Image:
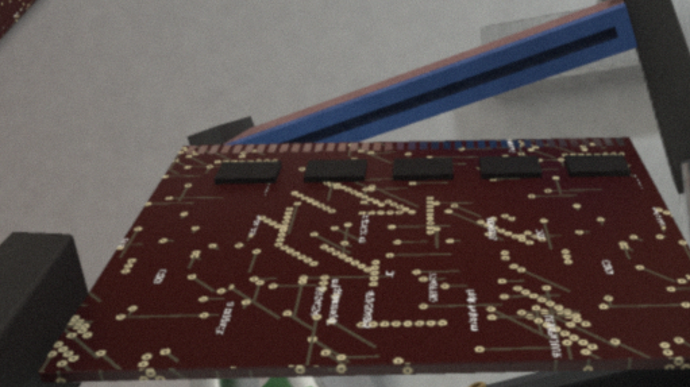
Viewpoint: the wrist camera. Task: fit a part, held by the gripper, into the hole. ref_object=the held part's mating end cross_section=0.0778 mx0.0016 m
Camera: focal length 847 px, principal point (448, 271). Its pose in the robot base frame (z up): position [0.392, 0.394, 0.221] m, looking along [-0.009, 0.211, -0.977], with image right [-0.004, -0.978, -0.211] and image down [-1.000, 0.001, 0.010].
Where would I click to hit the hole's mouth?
(409, 104)
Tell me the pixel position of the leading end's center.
(407, 145)
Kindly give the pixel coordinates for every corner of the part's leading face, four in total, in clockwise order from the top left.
(193, 144), (619, 136), (618, 145), (194, 153)
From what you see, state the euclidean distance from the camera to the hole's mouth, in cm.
15.9 cm
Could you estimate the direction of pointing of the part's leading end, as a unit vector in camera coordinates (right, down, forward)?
[-0.02, -0.51, 0.86]
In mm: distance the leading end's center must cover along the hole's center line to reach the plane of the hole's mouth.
10.4 mm
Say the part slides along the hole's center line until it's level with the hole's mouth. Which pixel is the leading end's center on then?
(417, 131)
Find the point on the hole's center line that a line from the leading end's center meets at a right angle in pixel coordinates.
(397, 115)
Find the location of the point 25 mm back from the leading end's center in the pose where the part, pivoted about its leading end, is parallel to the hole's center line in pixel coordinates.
(375, 185)
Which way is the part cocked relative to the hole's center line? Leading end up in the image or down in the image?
up
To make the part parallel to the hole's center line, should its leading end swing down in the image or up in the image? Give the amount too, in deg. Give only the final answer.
down, 9°
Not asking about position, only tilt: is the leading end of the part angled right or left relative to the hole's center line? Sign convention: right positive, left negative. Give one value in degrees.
-9
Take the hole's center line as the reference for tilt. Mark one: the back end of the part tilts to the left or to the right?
right
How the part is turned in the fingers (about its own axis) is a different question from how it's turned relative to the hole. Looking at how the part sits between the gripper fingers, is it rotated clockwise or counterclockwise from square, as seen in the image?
Counterclockwise
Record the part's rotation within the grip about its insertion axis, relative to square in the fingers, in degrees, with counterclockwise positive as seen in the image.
+2°
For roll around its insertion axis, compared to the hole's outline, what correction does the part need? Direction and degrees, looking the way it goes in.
Counterclockwise 20°
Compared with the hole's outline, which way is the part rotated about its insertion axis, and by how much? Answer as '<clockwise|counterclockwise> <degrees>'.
clockwise 20
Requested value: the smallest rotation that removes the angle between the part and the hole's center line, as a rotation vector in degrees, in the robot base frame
[-8, 9, -3]
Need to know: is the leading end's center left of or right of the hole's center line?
right
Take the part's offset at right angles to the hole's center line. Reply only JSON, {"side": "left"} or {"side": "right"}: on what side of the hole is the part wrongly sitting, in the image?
{"side": "right"}
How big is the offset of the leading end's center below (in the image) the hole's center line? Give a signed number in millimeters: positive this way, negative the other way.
5.2
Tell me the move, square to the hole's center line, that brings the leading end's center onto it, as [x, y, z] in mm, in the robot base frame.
[4.9, 1.1, 2.0]
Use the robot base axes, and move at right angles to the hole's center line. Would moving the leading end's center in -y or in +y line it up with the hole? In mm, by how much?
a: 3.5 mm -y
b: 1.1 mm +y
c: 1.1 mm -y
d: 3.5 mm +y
b
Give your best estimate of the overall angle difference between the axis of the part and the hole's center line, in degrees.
13°
